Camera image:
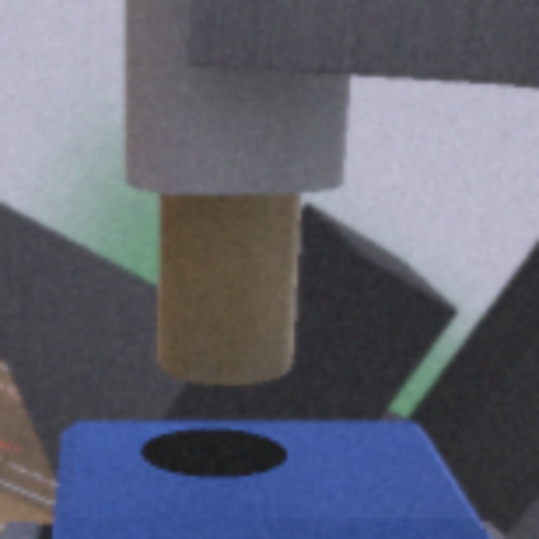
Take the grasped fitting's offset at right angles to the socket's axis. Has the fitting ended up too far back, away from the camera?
No
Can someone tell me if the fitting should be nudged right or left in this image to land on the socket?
It should be nudged left.
